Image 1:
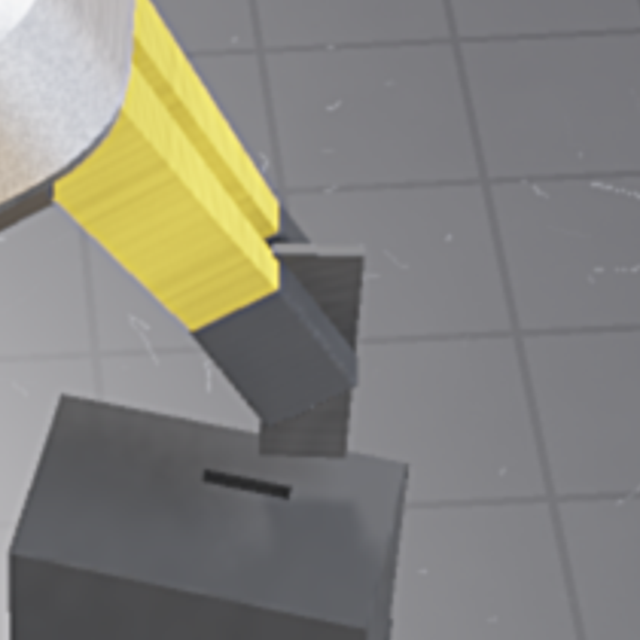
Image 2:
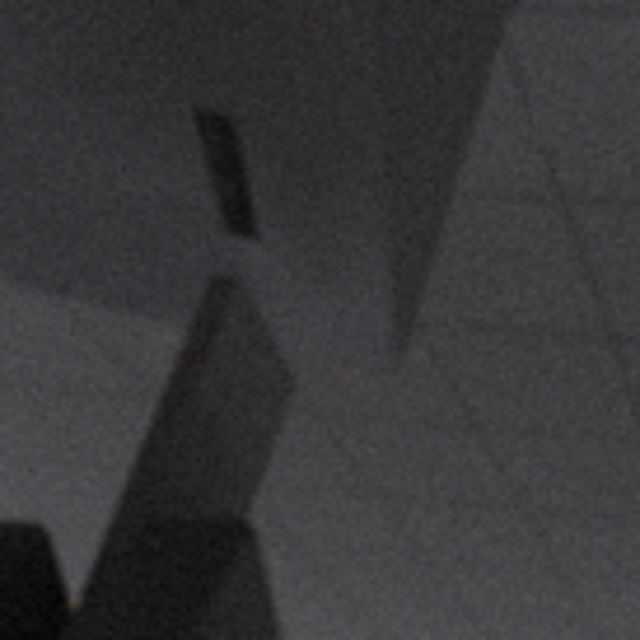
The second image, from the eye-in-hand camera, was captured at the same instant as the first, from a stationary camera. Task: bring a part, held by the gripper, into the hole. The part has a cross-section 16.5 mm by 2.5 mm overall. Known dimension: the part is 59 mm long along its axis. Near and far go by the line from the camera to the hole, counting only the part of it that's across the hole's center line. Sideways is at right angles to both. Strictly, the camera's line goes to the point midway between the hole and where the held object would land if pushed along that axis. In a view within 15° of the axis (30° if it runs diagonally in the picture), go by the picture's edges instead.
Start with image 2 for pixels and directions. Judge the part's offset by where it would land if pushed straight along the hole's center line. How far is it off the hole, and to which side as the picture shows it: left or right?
6 mm to the right

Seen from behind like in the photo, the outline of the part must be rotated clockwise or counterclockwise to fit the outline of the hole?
clockwise

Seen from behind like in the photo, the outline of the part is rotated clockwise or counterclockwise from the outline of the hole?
counterclockwise

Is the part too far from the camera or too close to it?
Too far from the camera, by 8 mm.
